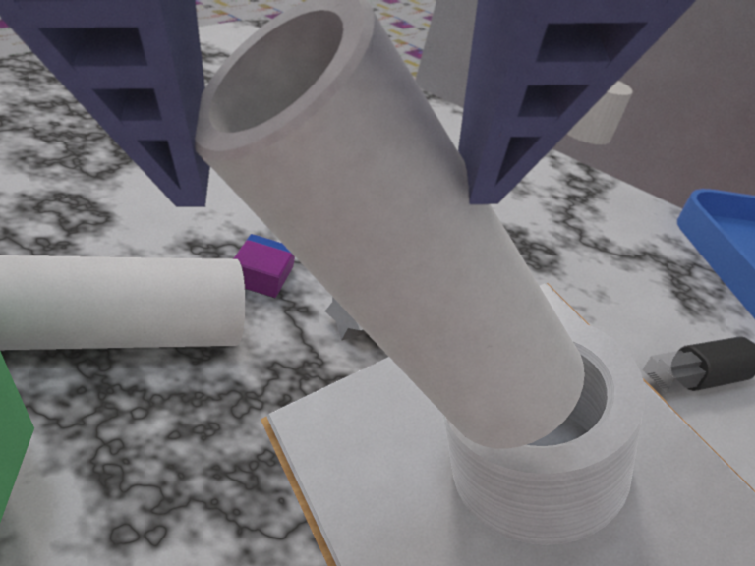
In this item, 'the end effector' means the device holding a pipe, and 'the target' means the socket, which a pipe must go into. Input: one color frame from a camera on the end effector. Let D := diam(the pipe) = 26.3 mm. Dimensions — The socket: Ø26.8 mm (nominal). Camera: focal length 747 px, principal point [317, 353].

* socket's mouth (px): [539, 388]
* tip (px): [512, 384]
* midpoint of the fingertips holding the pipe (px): [336, 177]
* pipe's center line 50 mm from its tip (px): [381, 211]
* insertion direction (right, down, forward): [0.22, 0.64, 0.74]
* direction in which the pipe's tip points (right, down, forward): [0.54, 0.51, 0.66]

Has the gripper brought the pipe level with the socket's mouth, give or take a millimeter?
no
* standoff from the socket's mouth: 15.7 mm
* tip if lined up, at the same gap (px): [539, 339]
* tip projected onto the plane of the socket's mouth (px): [514, 431]

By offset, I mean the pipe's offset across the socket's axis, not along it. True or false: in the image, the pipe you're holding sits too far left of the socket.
True

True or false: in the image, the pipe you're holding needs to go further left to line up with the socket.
False

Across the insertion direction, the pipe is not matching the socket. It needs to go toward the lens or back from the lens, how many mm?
Back from the lens, 10.8 mm.

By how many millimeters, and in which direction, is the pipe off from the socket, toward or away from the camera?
10.8 mm toward the camera

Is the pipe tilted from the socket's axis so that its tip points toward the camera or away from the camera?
away

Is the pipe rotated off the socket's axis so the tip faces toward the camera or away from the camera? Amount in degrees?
away, 6°

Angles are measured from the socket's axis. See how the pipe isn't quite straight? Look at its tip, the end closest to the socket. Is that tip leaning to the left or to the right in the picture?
Right
